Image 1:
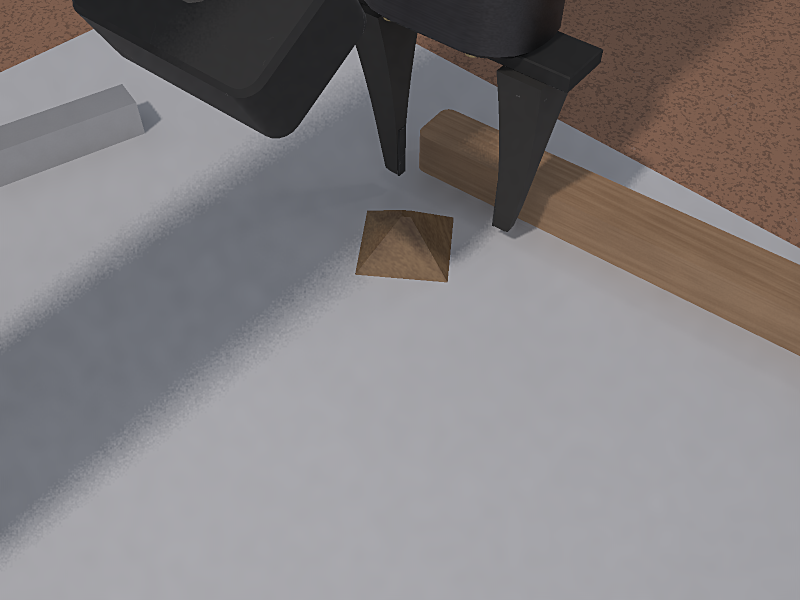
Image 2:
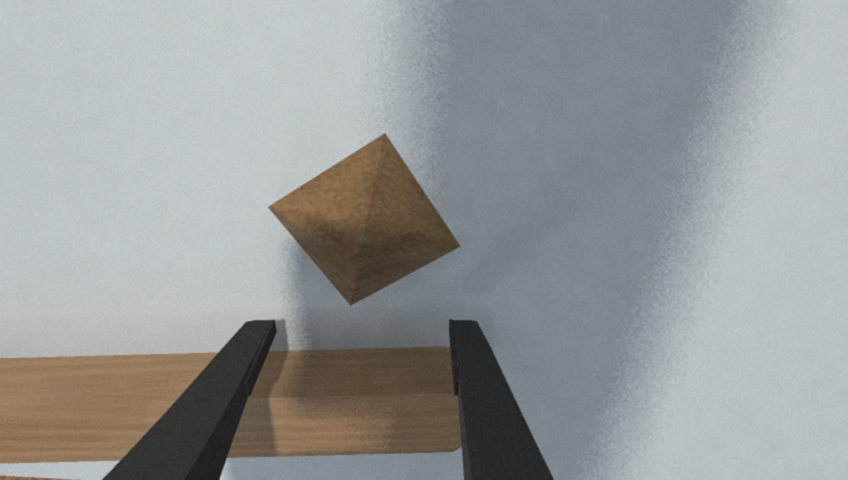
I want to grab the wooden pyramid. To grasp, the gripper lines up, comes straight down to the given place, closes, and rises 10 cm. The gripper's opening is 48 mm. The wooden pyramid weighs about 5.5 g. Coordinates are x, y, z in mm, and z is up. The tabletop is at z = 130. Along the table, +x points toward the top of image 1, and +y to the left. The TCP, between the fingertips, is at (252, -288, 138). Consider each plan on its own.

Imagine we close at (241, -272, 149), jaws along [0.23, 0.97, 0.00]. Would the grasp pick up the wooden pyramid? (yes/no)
no

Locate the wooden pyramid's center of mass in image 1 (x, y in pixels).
(406, 236)

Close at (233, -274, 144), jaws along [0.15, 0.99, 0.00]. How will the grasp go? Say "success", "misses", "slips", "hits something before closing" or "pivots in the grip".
slips

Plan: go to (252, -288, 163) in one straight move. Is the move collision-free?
Yes

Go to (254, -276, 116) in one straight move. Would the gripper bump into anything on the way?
Yes
